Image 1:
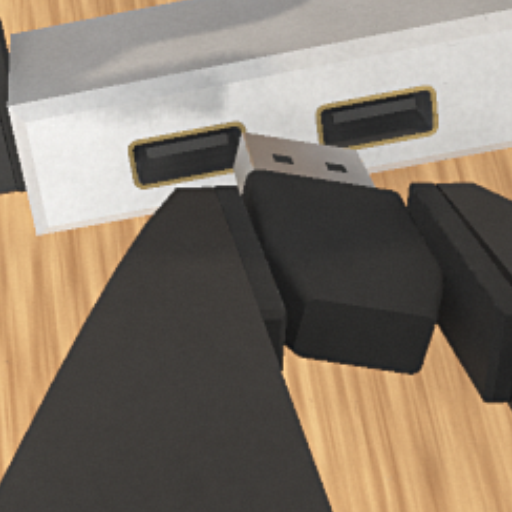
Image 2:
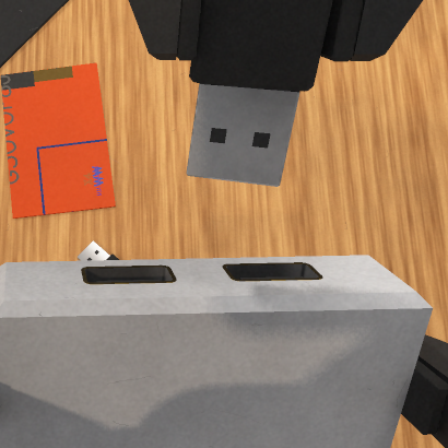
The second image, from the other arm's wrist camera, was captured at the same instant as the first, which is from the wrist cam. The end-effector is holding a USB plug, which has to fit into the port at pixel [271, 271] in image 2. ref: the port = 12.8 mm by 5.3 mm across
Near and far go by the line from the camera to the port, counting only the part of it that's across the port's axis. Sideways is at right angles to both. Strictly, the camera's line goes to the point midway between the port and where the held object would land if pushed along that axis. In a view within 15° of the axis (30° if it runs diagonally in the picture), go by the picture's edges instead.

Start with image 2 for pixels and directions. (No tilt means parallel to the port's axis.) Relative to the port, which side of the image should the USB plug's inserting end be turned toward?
Right
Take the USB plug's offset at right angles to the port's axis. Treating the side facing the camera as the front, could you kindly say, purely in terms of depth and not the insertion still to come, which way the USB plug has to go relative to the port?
Toward the back
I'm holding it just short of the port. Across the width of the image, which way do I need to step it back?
To the right.
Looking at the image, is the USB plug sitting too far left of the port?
Yes
